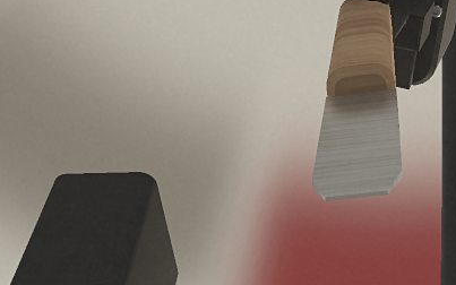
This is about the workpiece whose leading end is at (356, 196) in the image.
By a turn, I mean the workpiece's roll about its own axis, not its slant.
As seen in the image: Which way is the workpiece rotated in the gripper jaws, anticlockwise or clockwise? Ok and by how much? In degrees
15 degrees anticlockwise
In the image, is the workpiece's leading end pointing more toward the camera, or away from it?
toward
